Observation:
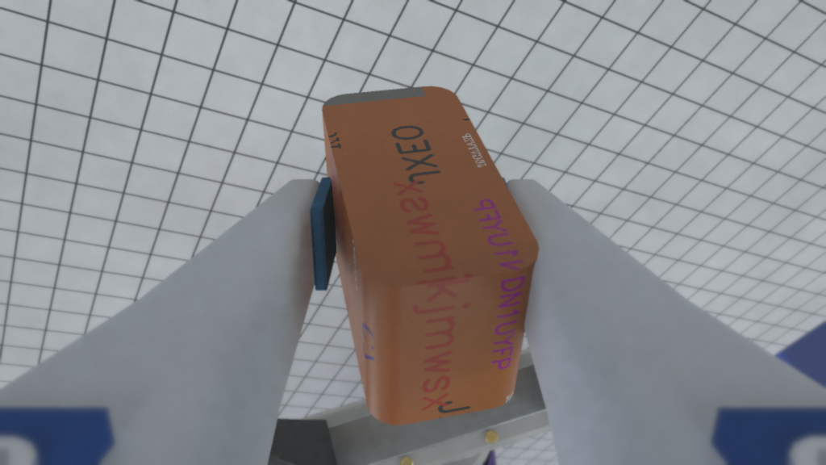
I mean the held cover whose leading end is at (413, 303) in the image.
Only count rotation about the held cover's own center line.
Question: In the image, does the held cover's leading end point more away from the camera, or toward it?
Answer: Away
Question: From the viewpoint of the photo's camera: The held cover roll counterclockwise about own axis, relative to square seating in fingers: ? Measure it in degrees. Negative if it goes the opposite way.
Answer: 13
